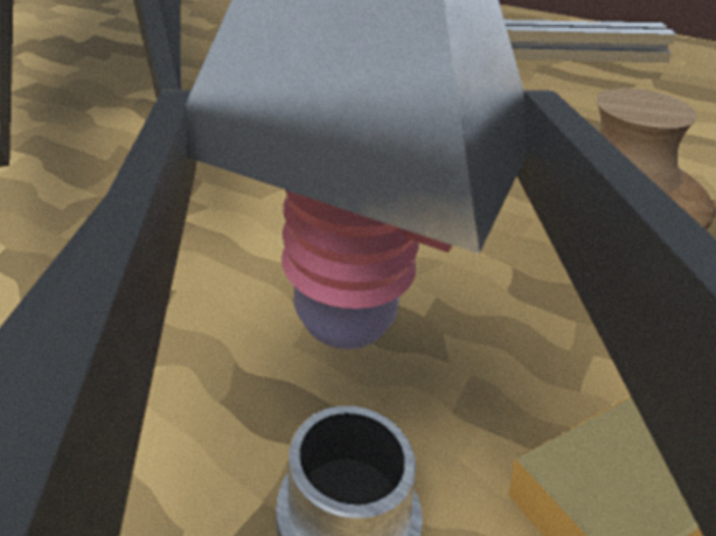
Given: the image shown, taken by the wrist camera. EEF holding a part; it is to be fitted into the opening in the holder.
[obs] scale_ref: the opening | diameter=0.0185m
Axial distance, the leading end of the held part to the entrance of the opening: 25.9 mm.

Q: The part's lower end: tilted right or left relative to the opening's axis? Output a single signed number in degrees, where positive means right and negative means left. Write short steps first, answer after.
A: Lower end at [344, 317]
50 mm back along its center line: [364, 44]
If it were straight, that would be at [357, 40]
The difference has a component of 6.6 px right
At about 7.03 px/mm, that's 6.6 / 7.03 = 0.9 mm
Its top leans asin(0.9 / 50) = 1° that way, so its lower end points left
So: -1
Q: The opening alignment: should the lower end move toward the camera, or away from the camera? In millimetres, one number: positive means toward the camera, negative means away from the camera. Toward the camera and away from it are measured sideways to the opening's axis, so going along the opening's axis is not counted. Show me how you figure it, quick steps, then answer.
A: Lower end at [344, 317], opening at [352, 455]
Gap along the axis ≈ 25.9 mm
Pushed straight in, it lands at [338, 432]
Its miss has a component of 22.2 px away from the camera
Scale that way ≈ 4.77 px/mm
Offset = 22.2 / 4.77 = 4.7 mm
So: 4.7
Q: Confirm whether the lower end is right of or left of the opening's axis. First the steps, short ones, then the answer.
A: Lower end at [344, 317], opening at [352, 455]
Gap along the axis ≈ 25.9 mm
Pushed straight in, it lands at [338, 432]
Its miss has a component of 14.7 px left
Scale that way ≈ 5.64 px/mm
Offset = 14.7 / 5.64 = 2.6 mm
So: left
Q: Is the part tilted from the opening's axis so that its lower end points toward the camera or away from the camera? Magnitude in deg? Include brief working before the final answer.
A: If it were straight, the part would be seen about 49° from end-on
It's seen about 47° from end-on
Its top leans 49 - 47 = 2° toward the camera, so its lower end points away from the camera
So: away, 2°
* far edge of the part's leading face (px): [346, 289]
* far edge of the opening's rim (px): [353, 413]
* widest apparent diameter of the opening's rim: 107 px
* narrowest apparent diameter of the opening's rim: 91 px
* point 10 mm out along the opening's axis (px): [354, 412]
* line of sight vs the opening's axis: 40°
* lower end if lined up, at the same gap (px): [358, 339]
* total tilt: 2°
